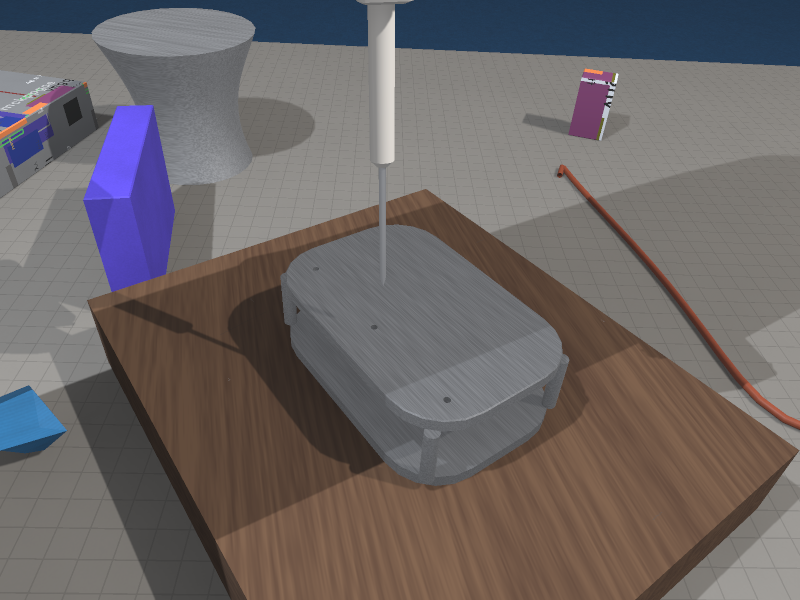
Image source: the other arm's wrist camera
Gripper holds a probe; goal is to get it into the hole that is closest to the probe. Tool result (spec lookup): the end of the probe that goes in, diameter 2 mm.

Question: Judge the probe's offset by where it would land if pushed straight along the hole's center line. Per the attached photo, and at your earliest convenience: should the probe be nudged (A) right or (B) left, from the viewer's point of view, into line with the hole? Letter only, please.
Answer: B
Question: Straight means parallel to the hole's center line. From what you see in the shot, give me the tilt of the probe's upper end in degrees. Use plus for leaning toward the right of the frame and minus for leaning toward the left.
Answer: -2°
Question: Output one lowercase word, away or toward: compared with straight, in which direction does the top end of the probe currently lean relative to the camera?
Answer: away
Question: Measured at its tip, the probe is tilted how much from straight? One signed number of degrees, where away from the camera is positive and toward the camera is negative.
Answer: -10°
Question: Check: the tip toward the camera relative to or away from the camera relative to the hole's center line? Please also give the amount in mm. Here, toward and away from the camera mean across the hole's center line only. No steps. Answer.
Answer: Toward, 0.7 mm
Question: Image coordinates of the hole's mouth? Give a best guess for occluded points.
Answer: [374, 327]
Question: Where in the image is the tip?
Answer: [382, 285]
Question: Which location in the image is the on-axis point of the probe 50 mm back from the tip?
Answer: [381, 125]
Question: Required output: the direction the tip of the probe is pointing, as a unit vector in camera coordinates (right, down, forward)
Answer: [-0.01, 0.87, 0.50]
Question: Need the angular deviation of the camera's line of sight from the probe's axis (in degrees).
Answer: 62°
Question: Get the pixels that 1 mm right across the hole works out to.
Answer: 3.0
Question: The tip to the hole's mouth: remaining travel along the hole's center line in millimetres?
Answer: 18.2 mm
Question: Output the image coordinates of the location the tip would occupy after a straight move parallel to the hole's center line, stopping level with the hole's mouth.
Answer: [381, 328]
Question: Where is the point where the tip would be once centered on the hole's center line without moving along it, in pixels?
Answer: [375, 284]
